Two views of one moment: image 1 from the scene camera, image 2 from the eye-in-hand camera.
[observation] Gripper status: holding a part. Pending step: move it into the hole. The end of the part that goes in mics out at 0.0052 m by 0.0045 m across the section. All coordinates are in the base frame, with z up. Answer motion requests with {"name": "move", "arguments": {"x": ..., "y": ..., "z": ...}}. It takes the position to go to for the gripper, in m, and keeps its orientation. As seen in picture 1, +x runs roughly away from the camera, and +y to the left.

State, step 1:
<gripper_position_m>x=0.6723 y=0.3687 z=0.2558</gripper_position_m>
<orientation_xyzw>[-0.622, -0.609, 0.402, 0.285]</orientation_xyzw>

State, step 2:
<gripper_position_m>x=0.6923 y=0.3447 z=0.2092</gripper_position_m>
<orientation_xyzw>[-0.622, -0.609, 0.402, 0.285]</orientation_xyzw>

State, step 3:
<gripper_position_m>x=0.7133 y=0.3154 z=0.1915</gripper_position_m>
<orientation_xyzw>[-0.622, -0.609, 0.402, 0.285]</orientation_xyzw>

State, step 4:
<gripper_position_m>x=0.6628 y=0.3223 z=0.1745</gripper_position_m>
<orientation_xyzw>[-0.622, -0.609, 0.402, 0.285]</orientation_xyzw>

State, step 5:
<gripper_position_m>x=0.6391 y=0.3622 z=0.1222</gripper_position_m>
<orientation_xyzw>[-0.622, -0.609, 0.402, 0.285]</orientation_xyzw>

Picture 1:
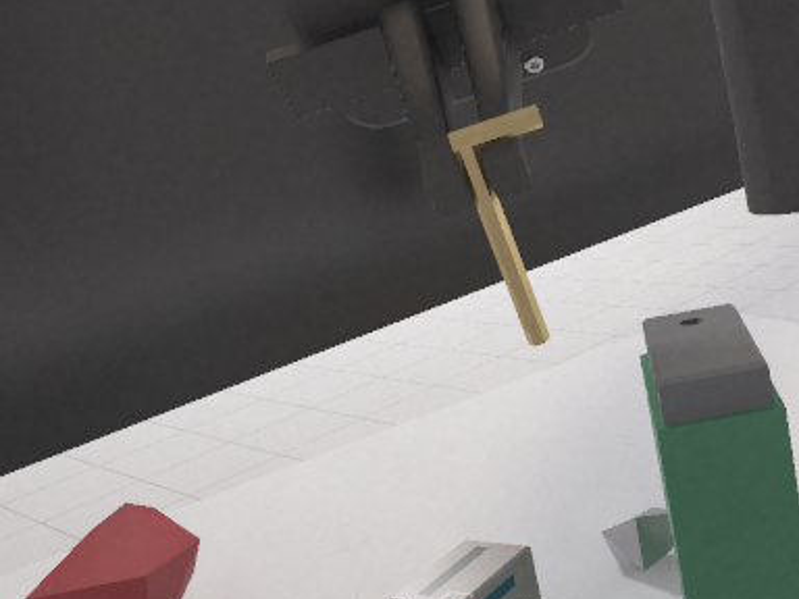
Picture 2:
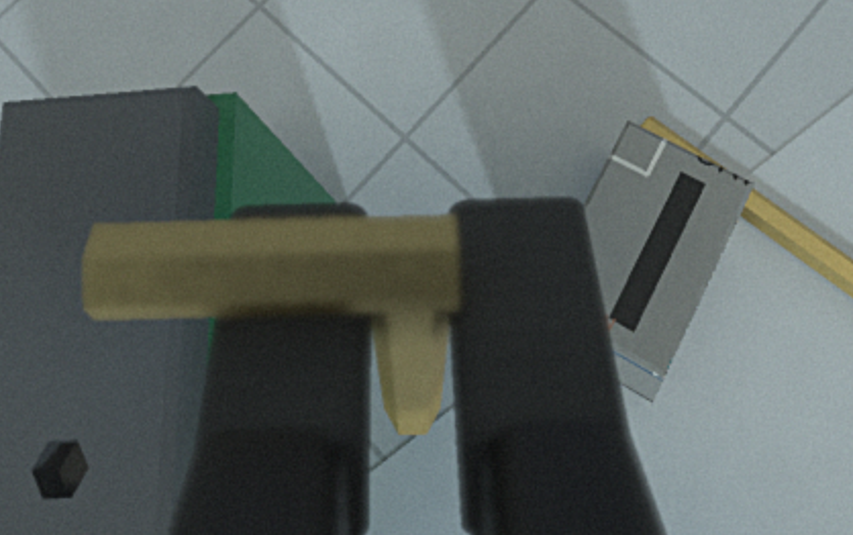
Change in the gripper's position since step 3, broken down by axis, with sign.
x=-0.0742 y=0.0468 z=-0.0693

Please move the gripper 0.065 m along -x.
{"name": "move", "arguments": {"x": 0.5741, "y": 0.3622, "z": 0.1222}}
